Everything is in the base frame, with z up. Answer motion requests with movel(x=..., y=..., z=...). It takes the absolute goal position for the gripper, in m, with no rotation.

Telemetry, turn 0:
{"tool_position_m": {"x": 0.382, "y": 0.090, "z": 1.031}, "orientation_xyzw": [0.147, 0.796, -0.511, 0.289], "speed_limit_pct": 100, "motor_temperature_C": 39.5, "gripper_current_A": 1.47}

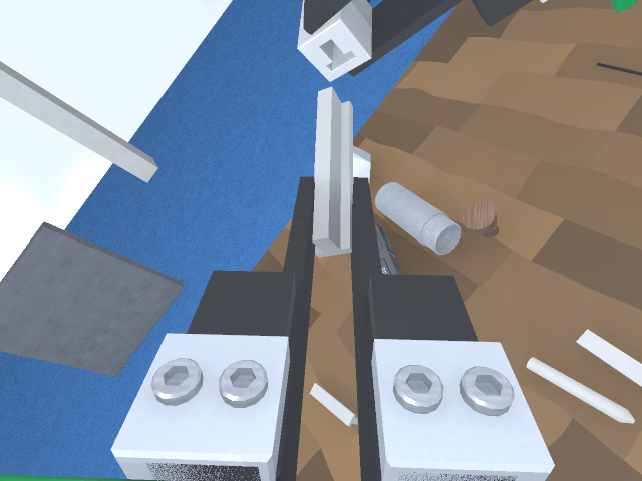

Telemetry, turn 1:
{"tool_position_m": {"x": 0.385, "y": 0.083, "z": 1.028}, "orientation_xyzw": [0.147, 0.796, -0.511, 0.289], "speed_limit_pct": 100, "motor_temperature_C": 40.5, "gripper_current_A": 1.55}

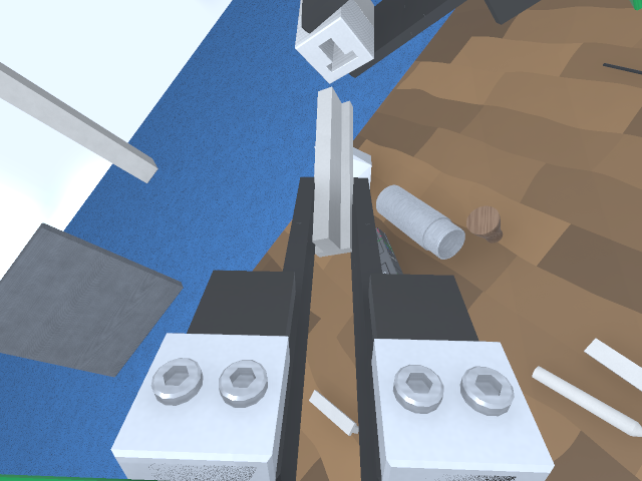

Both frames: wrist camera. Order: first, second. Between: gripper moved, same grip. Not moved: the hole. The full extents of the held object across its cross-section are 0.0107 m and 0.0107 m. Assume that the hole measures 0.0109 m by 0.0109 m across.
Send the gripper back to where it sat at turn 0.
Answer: movel(x=0.382, y=0.090, z=1.031)
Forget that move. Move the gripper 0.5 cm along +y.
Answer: movel(x=0.385, y=0.088, z=1.028)
